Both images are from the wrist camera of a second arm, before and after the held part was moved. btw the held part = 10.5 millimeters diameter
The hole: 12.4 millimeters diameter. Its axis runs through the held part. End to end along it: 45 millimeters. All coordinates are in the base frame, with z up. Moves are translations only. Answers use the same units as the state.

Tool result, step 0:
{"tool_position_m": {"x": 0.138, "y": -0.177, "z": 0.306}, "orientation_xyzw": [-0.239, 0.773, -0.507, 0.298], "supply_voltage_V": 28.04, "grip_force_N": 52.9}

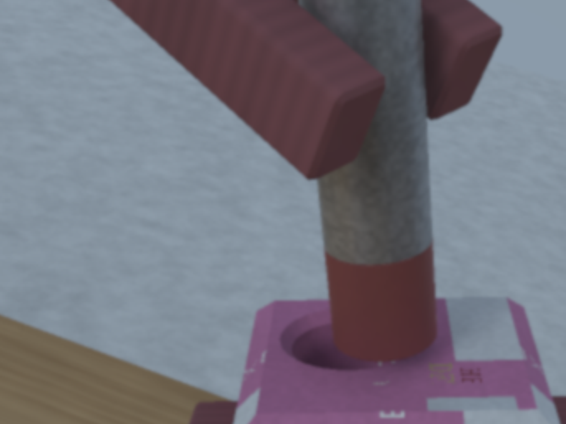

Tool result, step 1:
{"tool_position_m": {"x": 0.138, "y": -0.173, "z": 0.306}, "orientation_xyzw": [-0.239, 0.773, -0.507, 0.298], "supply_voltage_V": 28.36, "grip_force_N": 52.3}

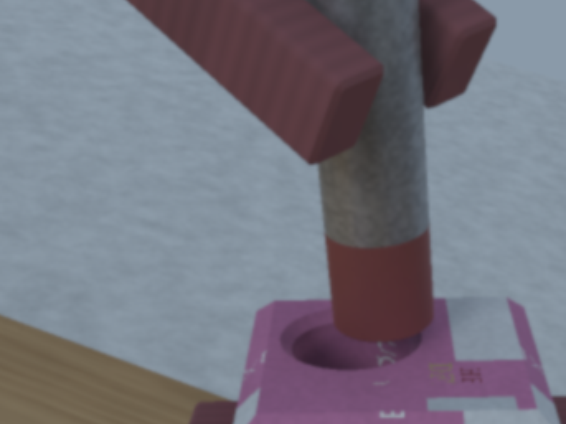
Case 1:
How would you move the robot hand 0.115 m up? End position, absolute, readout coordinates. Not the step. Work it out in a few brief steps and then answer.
Now at {"x": 0.138, "y": -0.173, "z": 0.306}
Move by {"x": 0.000, "y": 0.000, "z": 0.115}
x: 0.138 + 0.000 = 0.138
y: -0.173 + 0.000 = -0.173
z: 0.306 + 0.115 = 0.421
Final answer: {"x": 0.138, "y": -0.173, "z": 0.421}

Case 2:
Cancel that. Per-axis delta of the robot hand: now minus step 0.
{"x": 0.000, "y": 0.004, "z": 0.000}
